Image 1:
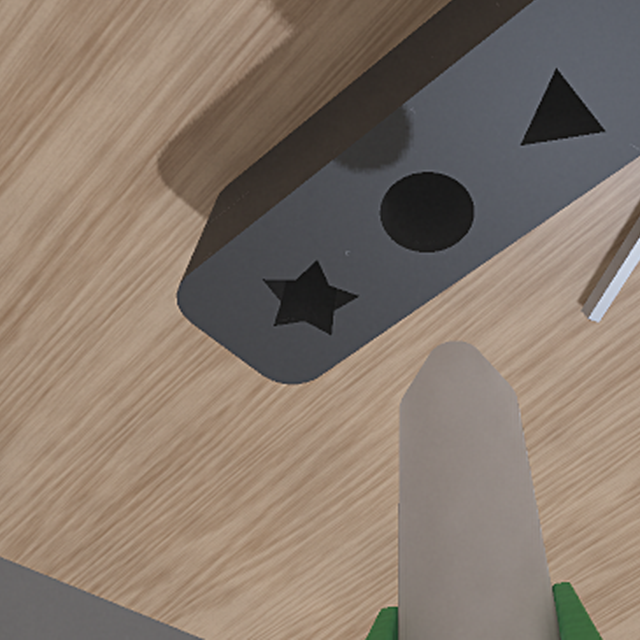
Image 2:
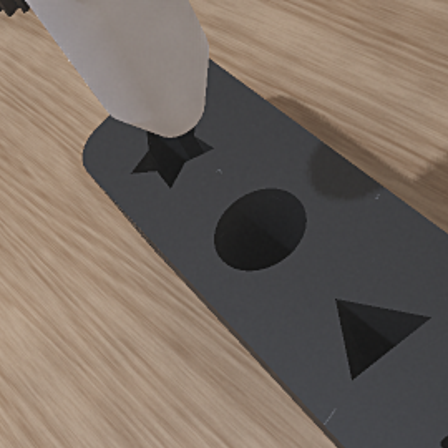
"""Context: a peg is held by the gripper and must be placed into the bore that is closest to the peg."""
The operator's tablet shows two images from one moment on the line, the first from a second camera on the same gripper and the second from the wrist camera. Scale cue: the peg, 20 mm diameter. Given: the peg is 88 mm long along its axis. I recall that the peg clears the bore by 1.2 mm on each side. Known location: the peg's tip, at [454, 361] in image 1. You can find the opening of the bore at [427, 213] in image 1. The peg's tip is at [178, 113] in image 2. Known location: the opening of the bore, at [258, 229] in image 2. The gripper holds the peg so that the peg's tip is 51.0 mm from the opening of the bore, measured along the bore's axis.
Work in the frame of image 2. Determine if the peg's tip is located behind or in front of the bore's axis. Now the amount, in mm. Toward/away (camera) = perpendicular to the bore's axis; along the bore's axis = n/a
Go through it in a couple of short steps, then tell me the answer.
Image 2: tip at [178, 113], bore at [258, 229]
Image 1: tip at [454, 361], bore at [427, 213]
Let g be the gap along the axis, d the offset away from image 2's camera, and s the offset to the right in image 2
s ≈ -2.2 mm
In image 2 it looks 26.1 mm out along the axis: 0.57 g + 0.82 d + 0.01 s = 26.1
In image 1 it looks 4.0 mm across the axis (right is positive): -0.9 d - 0.43 s = 4.0
Solving: g = 50.7 mm, d = -3.4 mm
Final answer: in front, 3.4 mm
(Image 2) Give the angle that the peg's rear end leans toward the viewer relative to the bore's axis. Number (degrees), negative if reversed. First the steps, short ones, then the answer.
If it were straight, the peg would be seen about 45° from end-on
It's seen about 44° from end-on
Its rear end leans 45 - 44 = 1° toward the viewer, so its tip points away from the viewer
Final answer: 1
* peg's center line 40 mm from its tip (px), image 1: [472, 563]
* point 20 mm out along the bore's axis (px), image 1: [429, 261]
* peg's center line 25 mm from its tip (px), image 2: [120, 17]
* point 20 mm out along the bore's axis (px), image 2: [233, 184]
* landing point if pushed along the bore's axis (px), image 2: [256, 244]
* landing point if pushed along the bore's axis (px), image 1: [444, 214]
